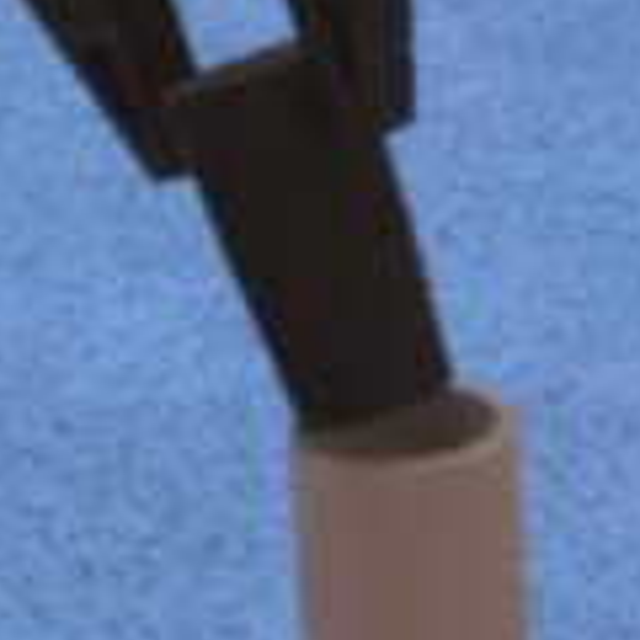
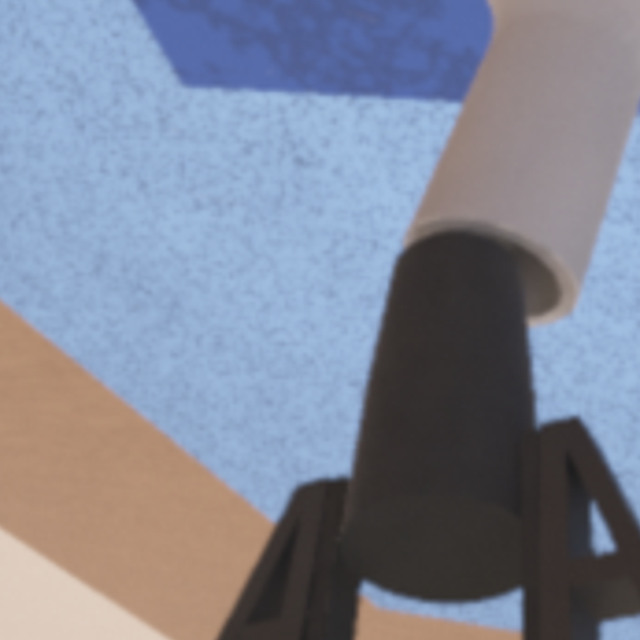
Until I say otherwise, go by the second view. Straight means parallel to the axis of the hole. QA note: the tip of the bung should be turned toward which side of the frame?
Right
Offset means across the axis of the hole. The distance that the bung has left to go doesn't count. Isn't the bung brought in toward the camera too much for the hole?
Yes
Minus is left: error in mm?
-3.4 mm
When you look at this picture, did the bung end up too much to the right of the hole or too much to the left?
left
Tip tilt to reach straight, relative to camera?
14° toward the camera.
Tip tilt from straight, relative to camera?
14° away from the camera.
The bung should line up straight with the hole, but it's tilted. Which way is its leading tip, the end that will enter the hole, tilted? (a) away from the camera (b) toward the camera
a
